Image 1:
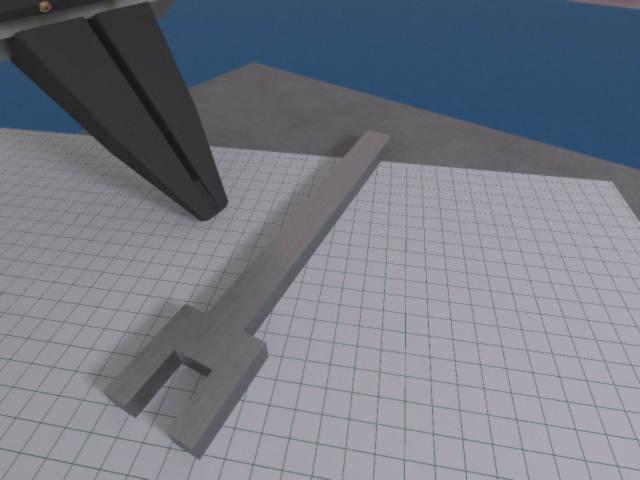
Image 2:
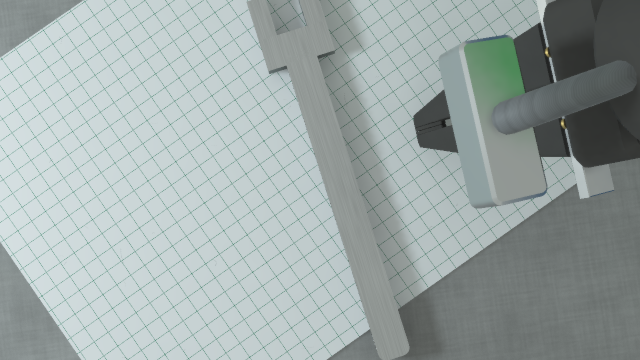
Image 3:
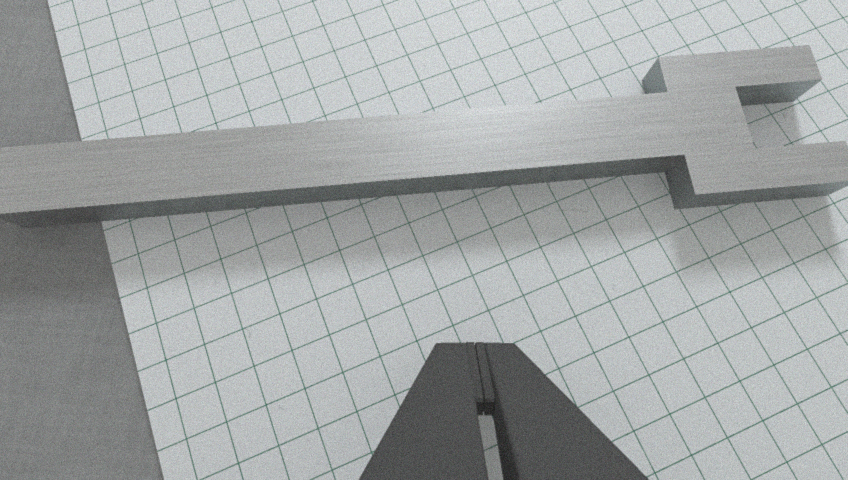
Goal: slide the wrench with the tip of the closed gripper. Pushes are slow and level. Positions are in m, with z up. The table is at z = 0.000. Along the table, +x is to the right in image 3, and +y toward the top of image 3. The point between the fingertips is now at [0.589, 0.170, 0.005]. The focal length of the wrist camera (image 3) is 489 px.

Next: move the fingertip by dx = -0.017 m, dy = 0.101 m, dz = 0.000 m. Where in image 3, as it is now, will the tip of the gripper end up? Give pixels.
[406, 4]

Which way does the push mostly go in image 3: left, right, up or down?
up

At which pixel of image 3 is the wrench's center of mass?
[454, 151]

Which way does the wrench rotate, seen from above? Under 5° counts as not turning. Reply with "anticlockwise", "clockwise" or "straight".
clockwise
